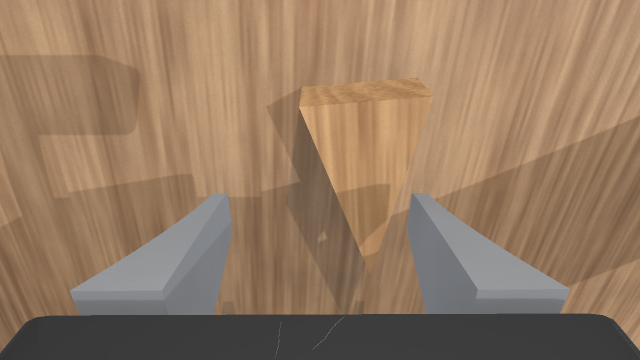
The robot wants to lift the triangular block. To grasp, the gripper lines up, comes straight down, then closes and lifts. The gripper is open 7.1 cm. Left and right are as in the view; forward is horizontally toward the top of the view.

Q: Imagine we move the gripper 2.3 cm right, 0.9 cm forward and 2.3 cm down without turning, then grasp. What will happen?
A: It's held firmly, and lifts cleanly.

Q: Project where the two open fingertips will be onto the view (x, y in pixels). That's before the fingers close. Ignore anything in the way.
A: [290, 164] and [453, 163]

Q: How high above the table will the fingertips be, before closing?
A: 2.2 cm

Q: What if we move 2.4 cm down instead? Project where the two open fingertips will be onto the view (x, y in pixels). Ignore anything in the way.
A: [240, 182] and [398, 181]

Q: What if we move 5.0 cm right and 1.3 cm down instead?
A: [352, 195] and [519, 194]

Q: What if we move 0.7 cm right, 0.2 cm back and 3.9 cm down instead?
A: [260, 170] and [406, 169]

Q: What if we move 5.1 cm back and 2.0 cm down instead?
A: [249, 273] and [389, 272]

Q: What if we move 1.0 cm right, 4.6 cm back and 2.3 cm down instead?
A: [269, 262] and [409, 262]

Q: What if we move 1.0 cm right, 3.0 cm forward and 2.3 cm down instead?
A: [256, 120] and [429, 120]
